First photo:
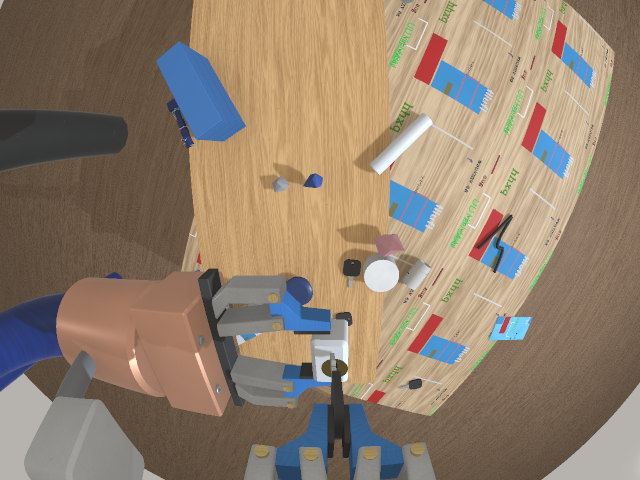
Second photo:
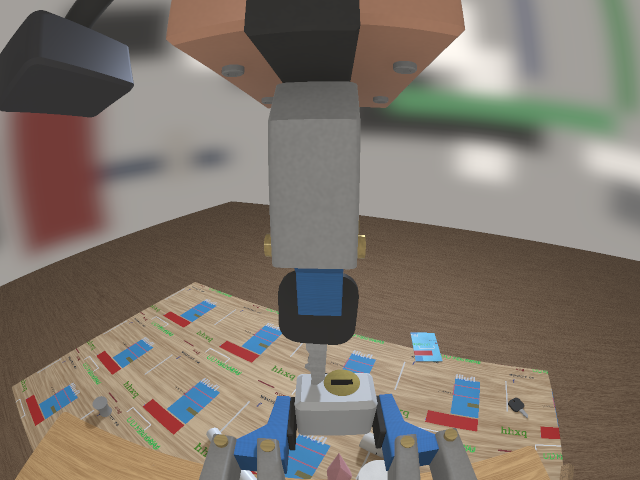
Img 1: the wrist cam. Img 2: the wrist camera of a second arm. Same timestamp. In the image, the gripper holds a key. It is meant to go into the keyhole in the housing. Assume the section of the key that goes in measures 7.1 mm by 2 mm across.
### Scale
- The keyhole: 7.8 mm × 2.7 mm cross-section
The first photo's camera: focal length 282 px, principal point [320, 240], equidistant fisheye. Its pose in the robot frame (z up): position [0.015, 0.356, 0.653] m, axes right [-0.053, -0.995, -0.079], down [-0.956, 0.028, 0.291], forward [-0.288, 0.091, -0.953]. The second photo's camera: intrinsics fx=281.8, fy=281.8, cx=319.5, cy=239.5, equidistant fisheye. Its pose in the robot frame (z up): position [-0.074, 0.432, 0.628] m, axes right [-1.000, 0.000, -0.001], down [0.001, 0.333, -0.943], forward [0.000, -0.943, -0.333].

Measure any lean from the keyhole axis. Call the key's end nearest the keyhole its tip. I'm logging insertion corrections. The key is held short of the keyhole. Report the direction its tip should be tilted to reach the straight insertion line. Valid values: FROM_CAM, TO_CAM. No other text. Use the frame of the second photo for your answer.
FROM_CAM
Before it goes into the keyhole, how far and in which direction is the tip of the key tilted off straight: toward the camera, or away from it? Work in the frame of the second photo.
7° toward the camera
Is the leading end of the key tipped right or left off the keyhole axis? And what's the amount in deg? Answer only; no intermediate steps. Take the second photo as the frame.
2° left
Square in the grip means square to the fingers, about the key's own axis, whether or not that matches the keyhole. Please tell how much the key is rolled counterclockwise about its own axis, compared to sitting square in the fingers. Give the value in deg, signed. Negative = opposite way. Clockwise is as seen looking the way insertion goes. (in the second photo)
0
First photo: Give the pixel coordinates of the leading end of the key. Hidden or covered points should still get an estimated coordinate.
[332, 354]
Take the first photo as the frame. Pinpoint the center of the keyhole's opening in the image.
[334, 368]
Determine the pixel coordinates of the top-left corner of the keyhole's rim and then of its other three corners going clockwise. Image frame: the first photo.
[331, 362], [337, 362], [337, 374], [332, 374]
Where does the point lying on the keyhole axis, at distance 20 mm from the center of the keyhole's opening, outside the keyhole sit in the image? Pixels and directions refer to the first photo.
[332, 398]
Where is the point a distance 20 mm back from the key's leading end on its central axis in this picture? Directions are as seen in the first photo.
[335, 386]
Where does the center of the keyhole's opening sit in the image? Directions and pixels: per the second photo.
[341, 382]
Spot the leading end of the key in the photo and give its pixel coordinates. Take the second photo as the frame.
[314, 383]
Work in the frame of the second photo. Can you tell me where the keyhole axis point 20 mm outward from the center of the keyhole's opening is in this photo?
[344, 341]
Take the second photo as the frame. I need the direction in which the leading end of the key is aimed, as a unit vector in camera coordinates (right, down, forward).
[-0.04, 0.97, 0.24]
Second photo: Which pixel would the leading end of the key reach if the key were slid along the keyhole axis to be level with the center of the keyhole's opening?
[314, 384]
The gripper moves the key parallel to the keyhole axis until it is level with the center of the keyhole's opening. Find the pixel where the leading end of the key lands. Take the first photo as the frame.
[332, 353]
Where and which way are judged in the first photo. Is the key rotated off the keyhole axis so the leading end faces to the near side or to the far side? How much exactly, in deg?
2° to the near side
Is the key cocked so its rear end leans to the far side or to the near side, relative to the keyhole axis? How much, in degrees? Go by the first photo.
2° to the far side
